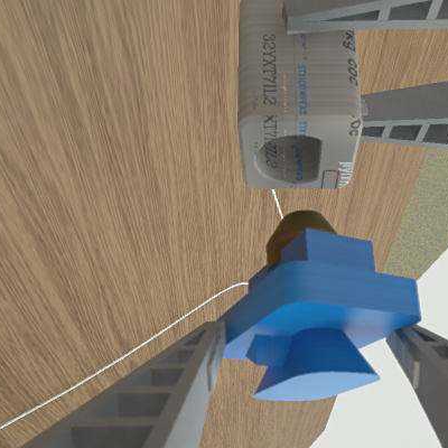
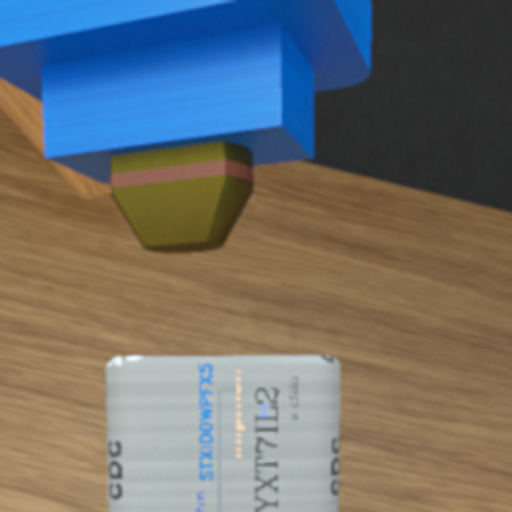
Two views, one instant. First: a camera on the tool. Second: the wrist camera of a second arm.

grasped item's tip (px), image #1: [302, 220]
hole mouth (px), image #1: [295, 161]
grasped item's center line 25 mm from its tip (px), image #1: [307, 293]
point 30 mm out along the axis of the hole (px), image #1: [297, 245]
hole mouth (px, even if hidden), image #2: [203, 363]
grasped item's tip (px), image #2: [183, 247]
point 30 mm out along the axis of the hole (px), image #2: [202, 187]
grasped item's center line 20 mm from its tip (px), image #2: [181, 124]
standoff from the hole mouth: 2.0 cm
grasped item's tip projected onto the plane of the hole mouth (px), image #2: [184, 362]
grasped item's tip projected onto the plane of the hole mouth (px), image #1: [301, 167]
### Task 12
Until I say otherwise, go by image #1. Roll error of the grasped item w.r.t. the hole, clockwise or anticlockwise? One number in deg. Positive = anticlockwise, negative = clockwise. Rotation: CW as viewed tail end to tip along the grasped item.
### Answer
-26
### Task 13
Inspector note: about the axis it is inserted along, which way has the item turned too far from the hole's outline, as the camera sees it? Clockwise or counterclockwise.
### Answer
clockwise
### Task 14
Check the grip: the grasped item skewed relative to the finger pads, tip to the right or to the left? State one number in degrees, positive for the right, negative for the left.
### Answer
-2
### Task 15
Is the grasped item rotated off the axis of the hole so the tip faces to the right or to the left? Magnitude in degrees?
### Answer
2° left
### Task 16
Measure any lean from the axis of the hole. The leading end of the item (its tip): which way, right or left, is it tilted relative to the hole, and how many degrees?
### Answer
Left, 2°
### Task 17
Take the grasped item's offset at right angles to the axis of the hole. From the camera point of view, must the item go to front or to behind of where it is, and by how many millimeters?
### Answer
To front, 4 mm
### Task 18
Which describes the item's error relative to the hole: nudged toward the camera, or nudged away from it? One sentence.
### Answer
It's nudged away from the camera.
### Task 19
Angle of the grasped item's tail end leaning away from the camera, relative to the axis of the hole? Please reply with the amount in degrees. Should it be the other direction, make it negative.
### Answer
1
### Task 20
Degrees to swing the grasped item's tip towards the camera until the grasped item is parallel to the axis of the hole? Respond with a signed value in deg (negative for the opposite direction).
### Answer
-1
